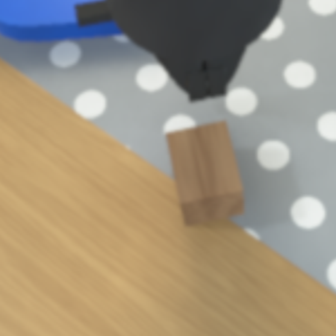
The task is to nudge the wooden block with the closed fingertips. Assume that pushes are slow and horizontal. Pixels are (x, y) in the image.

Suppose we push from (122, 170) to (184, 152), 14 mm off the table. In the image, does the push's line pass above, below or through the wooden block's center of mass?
Above it

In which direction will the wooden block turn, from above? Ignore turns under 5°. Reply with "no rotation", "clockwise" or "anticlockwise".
clockwise
